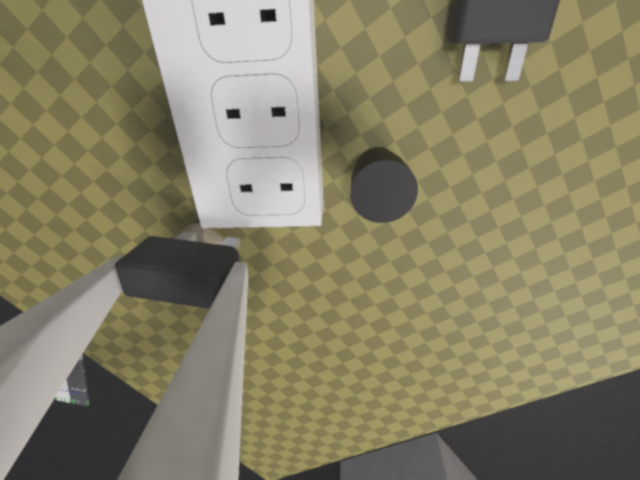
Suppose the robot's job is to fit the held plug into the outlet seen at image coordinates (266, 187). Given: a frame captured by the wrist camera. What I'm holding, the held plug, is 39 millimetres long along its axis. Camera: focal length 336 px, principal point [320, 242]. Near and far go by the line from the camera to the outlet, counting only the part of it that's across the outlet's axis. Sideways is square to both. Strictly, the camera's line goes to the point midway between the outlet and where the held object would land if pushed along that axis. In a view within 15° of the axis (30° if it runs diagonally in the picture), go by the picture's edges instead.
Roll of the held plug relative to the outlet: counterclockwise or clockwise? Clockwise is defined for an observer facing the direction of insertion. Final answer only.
clockwise

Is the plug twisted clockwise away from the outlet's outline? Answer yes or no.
Yes

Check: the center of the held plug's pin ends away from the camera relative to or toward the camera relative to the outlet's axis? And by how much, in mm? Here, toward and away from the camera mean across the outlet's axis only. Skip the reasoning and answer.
away, 23.2 mm

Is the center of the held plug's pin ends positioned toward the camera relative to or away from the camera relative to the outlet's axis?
away

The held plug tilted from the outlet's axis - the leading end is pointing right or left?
right

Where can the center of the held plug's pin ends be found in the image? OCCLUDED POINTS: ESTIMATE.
[212, 238]

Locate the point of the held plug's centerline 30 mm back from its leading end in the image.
[179, 274]

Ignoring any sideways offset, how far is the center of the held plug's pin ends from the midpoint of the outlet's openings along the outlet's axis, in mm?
31.6 mm

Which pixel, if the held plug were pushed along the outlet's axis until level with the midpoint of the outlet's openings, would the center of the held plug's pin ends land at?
[230, 210]
